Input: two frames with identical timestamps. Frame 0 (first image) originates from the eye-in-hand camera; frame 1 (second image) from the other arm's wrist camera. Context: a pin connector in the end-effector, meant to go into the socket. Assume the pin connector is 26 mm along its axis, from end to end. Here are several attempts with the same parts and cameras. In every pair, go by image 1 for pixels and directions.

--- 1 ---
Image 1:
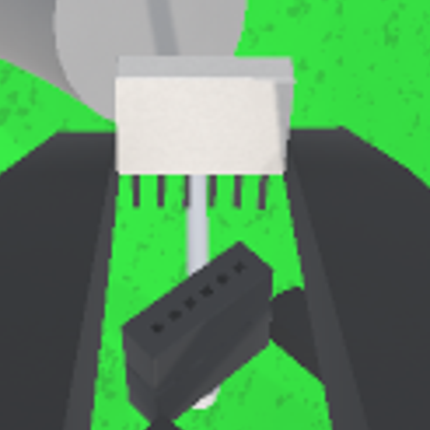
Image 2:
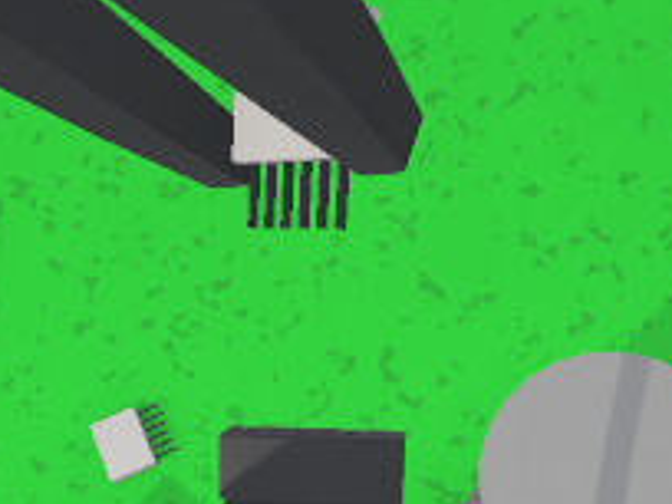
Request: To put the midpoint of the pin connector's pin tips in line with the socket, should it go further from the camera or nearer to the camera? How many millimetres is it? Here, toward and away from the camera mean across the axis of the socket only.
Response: Further, 4.3 mm

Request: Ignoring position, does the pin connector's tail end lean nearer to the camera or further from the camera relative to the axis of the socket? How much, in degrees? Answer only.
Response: Further, 1°
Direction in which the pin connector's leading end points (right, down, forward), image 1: [-0.02, 0.72, 0.70]

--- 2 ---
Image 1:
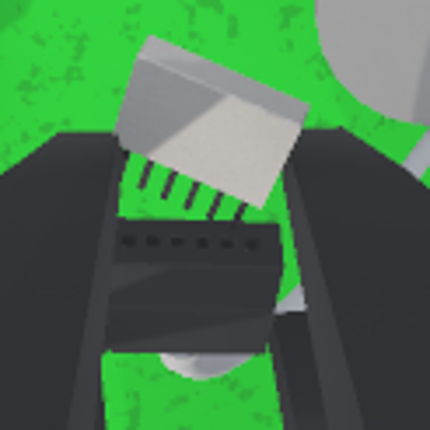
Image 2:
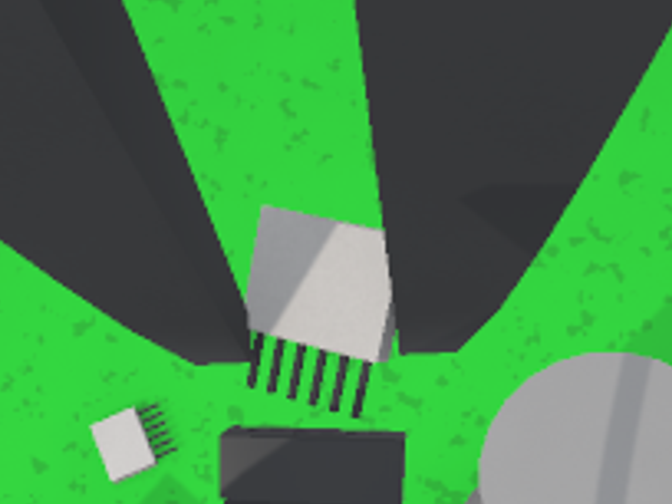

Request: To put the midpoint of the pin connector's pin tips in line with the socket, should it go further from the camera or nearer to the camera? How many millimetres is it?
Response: Nearer, 3.9 mm

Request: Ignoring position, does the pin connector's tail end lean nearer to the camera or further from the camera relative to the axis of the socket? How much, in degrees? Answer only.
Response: Nearer, 2°
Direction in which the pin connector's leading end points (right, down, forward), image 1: [-0.25, 0.64, 0.73]

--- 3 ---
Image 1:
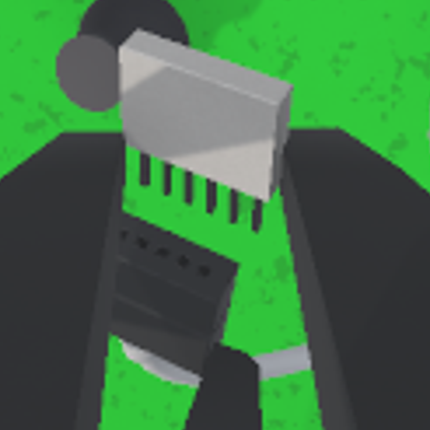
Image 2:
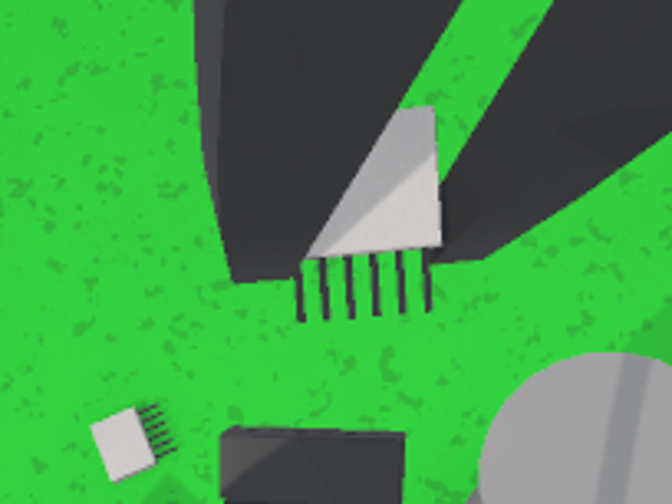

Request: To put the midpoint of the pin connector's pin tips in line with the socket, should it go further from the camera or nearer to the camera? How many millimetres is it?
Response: Further, 3.6 mm

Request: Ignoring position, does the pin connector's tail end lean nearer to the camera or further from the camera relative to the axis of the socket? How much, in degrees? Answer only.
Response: Further, 5°
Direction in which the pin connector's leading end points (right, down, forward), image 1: [-0.02, 0.73, 0.68]
